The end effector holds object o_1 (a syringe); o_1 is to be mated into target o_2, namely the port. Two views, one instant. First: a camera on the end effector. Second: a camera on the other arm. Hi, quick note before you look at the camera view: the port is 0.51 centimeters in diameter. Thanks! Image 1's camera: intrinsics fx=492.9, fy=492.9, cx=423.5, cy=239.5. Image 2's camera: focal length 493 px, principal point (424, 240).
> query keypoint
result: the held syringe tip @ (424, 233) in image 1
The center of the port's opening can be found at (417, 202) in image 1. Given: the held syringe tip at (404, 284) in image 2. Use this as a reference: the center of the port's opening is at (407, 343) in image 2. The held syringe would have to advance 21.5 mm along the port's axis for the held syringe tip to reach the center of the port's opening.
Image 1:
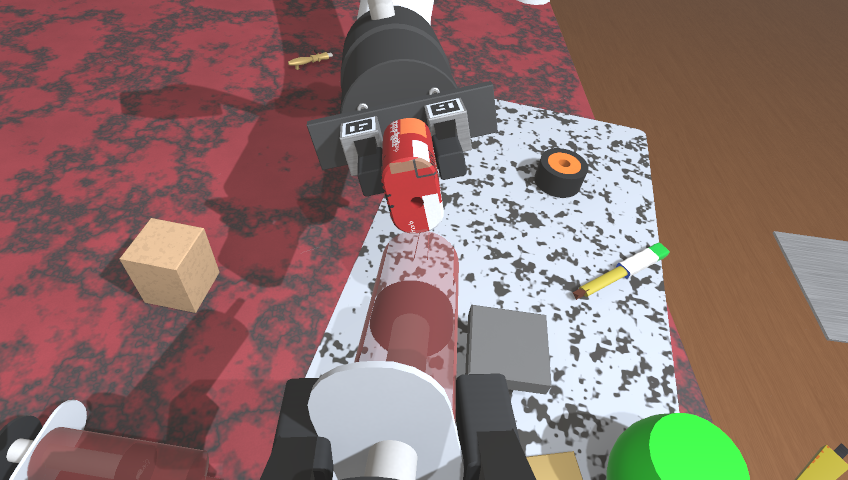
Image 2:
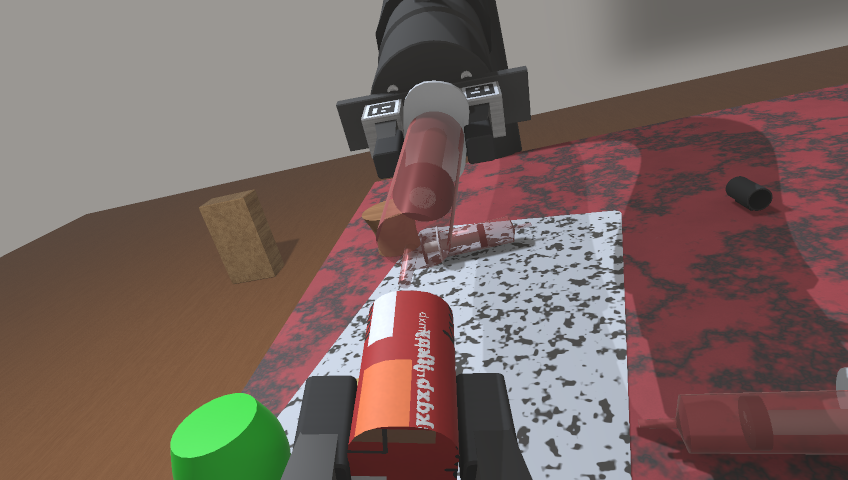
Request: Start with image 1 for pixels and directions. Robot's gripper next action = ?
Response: Tilt the syringe's back end 6.7° to the right and 5.4° further from the camera, pivoting on its tip. Shift the syringe 1.7 mm to the left and 1.2 mm further from the camera. Then push it straight in.
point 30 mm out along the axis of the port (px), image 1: (420, 251)
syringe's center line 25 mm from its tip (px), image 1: (418, 276)
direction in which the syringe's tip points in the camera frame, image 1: [0.07, -0.52, 0.85]
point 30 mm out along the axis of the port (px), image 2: (411, 268)
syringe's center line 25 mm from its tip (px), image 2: (416, 228)
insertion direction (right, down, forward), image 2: [-0.02, 0.58, -0.81]
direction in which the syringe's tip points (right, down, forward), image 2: [-0.12, 0.66, -0.74]
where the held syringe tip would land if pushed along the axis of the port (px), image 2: (399, 340)
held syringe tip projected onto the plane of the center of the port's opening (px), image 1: (421, 199)
